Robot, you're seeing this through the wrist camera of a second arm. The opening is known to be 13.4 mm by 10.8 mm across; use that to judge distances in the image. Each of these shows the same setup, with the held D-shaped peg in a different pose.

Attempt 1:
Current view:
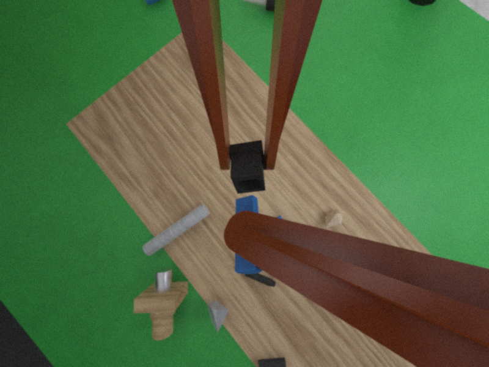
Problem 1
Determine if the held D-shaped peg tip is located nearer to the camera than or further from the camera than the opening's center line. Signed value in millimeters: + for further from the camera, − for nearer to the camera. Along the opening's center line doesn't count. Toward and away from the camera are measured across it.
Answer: -0.2

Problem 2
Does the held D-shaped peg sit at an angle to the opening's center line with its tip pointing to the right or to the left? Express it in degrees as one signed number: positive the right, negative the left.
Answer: 0

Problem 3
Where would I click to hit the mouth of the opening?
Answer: (248, 184)

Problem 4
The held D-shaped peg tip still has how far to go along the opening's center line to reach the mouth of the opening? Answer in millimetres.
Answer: 9.6 mm

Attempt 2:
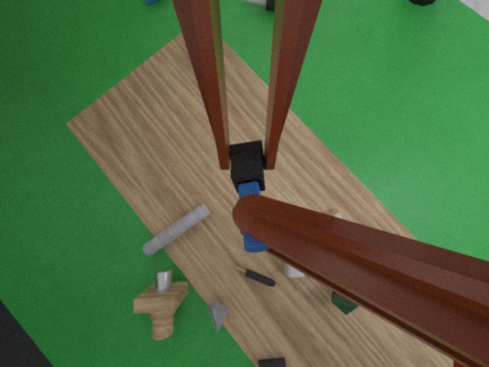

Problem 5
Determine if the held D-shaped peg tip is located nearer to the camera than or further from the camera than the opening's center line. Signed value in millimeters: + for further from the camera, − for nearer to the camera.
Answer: 0.0

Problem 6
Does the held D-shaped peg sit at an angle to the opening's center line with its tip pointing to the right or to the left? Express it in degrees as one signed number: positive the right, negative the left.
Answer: -5

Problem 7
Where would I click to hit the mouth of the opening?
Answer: (248, 184)

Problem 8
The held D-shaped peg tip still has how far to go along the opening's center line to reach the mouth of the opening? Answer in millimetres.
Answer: 0.7 mm

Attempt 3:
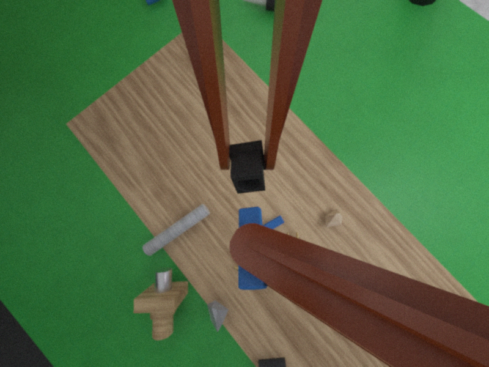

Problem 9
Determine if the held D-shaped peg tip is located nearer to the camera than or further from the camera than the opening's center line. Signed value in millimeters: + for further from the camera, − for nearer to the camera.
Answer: 0.0

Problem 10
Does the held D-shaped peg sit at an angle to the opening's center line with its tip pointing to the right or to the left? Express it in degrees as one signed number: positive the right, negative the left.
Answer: 0

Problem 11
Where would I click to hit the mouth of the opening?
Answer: (248, 184)

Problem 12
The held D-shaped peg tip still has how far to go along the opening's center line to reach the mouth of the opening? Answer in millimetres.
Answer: 15.7 mm

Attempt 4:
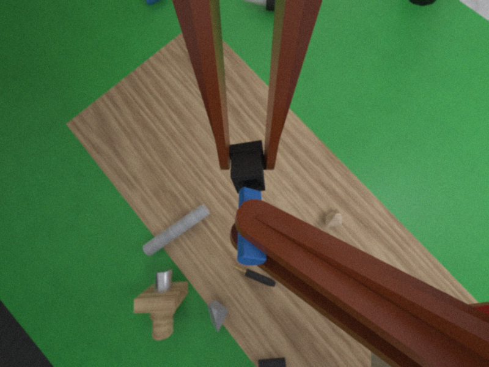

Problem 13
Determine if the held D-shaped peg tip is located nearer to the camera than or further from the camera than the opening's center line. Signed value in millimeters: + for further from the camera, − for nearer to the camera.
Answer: -3.3

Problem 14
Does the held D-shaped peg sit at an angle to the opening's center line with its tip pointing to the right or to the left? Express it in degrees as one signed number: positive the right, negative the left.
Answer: 1

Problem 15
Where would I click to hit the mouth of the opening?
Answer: (248, 184)

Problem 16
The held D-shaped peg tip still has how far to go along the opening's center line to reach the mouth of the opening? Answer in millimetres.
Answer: 7.0 mm

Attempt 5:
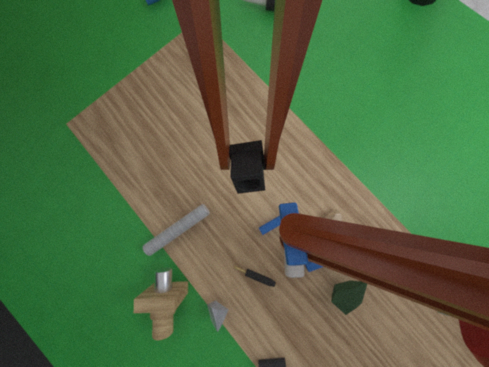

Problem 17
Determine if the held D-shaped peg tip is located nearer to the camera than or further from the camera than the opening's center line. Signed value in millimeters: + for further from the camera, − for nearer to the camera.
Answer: 22.8

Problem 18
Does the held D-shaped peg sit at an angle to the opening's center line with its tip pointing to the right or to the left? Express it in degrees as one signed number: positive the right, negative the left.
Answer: 0

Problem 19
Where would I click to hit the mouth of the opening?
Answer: (248, 184)

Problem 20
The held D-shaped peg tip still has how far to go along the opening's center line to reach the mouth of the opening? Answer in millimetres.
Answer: 3.3 mm

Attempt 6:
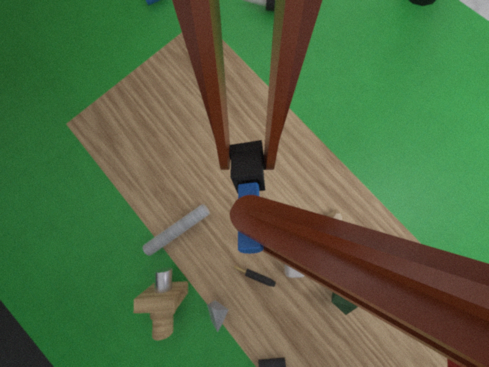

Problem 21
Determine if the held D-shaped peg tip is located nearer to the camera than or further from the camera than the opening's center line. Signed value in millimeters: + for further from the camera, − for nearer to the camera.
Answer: 0.1

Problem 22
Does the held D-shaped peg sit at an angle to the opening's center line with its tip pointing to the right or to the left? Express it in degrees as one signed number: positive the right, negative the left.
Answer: 0

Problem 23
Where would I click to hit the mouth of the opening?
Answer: (248, 184)

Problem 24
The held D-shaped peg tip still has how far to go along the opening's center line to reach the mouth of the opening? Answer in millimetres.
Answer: 0.8 mm

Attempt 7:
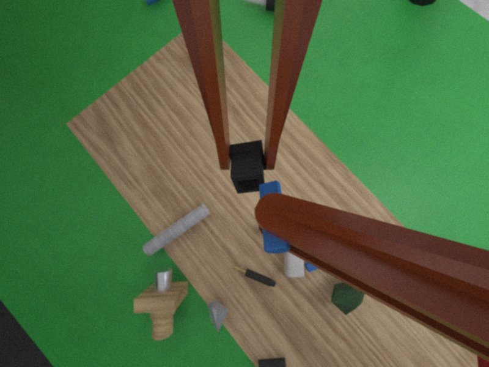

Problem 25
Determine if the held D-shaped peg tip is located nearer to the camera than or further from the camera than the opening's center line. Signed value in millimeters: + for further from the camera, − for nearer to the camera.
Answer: -0.5

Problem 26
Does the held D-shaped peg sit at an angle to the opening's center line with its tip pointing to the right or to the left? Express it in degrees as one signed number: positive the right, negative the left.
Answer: 0

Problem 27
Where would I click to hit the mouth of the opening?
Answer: (248, 184)

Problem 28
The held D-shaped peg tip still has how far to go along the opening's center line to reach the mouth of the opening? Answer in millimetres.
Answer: 1.5 mm

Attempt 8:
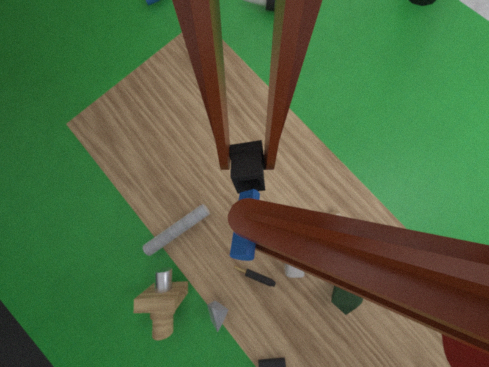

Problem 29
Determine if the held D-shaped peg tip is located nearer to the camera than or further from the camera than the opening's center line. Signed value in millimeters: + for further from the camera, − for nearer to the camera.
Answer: 3.7

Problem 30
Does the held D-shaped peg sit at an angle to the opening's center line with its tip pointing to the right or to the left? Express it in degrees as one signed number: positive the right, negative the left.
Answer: 8

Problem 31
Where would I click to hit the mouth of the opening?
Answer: (248, 184)

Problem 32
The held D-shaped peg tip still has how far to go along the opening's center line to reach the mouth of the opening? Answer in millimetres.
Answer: 3.3 mm
